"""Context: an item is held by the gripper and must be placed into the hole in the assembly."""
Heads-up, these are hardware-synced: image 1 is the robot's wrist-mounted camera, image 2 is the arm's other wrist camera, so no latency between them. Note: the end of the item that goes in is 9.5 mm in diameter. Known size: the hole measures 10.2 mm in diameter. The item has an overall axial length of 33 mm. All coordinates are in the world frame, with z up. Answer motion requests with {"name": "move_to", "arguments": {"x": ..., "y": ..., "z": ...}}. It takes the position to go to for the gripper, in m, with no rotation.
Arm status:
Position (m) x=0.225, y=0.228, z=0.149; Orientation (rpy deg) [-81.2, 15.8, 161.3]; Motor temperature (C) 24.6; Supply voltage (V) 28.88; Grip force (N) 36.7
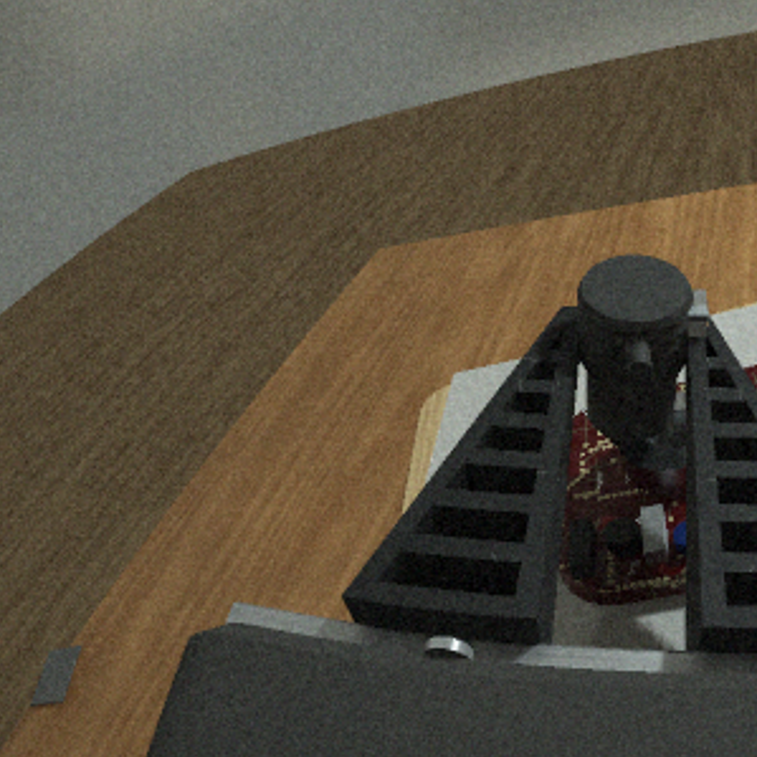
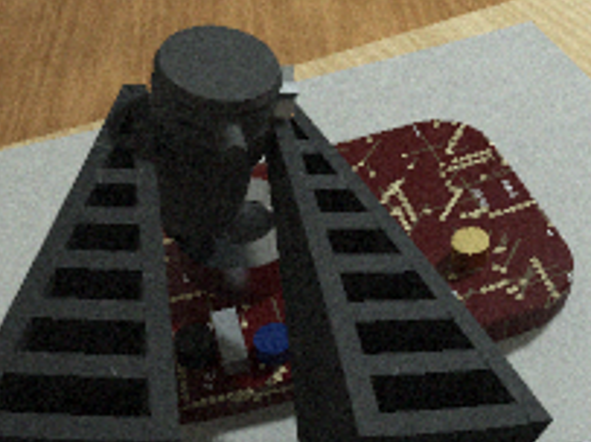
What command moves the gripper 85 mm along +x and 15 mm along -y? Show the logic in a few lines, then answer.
Now at x=0.225, y=0.228, z=0.149
Move by x=0.085, y=-0.015, z=0.000
x: 0.225 + 0.085 = 0.310
y: 0.228 - 0.015 = 0.213
z: 0.149 + 0.000 = 0.149
Answer: {"name": "move_to", "arguments": {"x": 0.310, "y": 0.213, "z": 0.149}}
